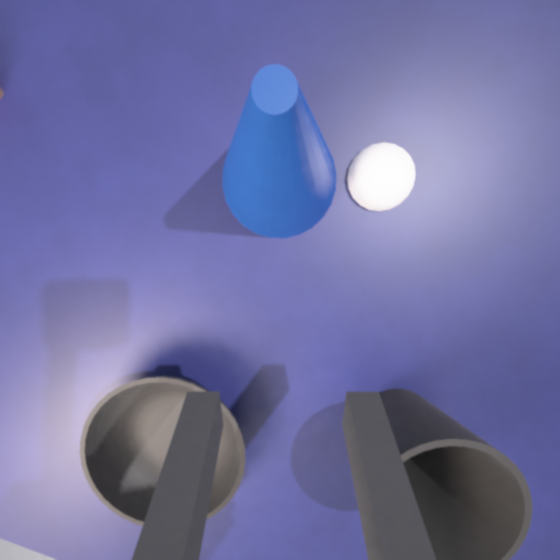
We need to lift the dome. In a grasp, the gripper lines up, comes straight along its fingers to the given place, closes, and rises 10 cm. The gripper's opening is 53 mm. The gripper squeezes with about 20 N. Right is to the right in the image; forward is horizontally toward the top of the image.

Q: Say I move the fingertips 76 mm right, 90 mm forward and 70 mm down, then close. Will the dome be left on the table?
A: Yes.

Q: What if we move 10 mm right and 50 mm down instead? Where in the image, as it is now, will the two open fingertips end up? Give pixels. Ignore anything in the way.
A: (254, 362) and (344, 362)

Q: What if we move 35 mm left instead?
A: (140, 407) and (262, 407)

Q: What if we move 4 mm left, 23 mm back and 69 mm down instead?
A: (235, 384) and (316, 383)

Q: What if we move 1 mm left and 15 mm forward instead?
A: (219, 375) and (343, 375)
